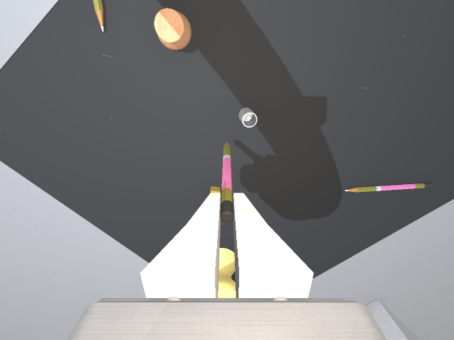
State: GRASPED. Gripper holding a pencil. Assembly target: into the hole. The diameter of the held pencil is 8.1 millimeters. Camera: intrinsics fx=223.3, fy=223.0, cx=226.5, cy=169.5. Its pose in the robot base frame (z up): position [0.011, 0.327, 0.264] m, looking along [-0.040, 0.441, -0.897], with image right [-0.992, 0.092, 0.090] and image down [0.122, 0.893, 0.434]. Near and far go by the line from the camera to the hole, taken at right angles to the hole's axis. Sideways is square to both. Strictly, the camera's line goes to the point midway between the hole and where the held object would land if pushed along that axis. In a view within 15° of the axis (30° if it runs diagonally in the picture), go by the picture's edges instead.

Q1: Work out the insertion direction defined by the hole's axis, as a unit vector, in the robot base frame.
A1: [0.00, 0.00, -1.00]
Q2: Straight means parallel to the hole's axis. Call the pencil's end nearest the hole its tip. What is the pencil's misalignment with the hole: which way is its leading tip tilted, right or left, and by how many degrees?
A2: Right, 4 degrees
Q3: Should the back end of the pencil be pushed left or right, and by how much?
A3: Right, 4°
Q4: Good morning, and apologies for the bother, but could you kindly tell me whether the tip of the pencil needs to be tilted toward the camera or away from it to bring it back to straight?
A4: Toward
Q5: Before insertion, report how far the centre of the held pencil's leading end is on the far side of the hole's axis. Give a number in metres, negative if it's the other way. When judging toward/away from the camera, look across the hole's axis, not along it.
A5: 0.010
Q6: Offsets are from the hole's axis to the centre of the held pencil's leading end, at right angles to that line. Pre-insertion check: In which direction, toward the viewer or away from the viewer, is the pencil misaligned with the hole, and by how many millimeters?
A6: Away from the viewer, 10 mm
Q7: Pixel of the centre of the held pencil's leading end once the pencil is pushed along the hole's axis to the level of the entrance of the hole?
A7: x=226, y=140
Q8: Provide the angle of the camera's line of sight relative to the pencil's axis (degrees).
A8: 18 deg
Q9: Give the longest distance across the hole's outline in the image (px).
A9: 13 px
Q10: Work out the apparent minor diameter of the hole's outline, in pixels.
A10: 12 px
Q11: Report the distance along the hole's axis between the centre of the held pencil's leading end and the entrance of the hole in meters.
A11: Can't tell exactly at this size: probably 0.000 to 0.018 m. A closer look would settle it.
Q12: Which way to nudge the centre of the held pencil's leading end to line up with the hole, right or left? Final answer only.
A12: right
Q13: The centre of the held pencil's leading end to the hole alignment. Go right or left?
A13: right
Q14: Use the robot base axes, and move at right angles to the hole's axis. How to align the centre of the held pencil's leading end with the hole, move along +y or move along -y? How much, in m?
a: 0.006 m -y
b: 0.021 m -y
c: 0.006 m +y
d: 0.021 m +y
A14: b
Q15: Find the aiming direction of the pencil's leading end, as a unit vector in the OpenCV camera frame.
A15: [0.00, -0.43, 0.90]
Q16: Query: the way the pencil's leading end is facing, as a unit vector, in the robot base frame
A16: [-0.09, 0.01, -1.00]
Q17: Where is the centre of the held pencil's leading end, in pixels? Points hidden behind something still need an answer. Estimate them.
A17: x=226, y=142
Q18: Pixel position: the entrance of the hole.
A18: x=249, y=120
